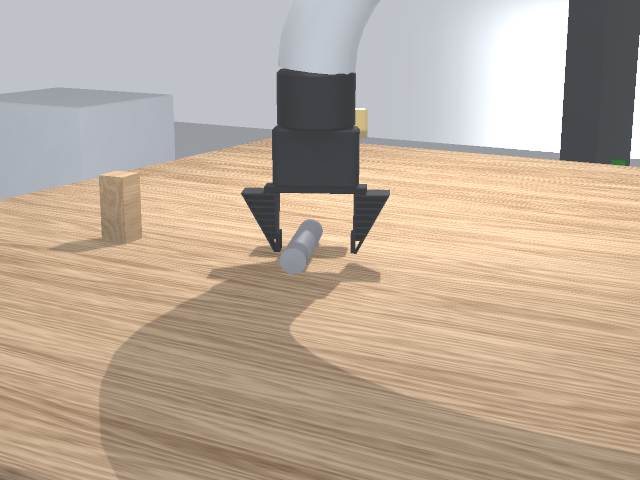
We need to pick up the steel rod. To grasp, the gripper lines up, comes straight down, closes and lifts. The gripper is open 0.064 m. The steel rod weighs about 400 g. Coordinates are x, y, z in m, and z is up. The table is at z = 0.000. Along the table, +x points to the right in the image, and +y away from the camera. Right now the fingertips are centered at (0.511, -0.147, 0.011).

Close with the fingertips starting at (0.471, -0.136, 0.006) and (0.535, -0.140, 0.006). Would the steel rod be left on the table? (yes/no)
no
